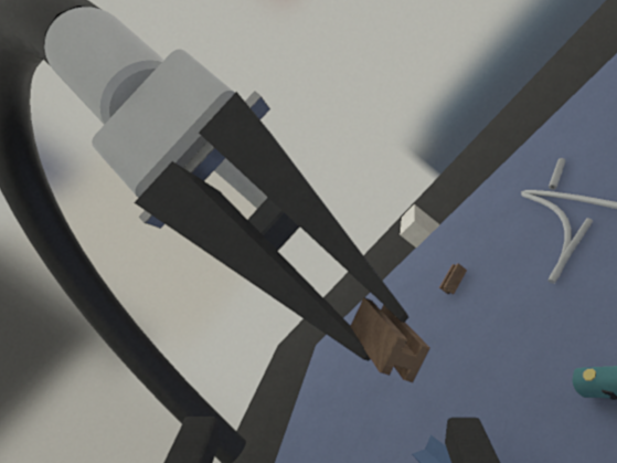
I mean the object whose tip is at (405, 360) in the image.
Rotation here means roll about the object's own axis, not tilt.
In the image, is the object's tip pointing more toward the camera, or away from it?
Toward
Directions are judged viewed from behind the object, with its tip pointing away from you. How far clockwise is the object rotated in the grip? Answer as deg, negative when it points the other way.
18
